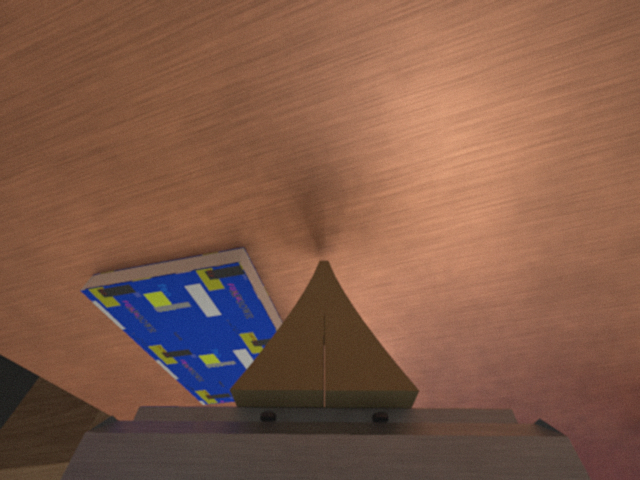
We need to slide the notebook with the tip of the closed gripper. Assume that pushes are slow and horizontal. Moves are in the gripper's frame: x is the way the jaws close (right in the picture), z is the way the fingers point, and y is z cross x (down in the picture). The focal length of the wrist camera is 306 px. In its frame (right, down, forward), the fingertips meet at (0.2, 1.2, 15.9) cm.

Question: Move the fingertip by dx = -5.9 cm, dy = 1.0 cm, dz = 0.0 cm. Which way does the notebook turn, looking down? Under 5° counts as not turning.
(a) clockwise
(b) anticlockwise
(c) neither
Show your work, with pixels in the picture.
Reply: The push goes from (323, 263) to (214, 276).
In the picture, it goes mostly left.
The center of mass is at (219, 343).
The push's line passes above the center of mass.
Pushing left, above the center of mass, turns it counterclockwise.
Answer: b
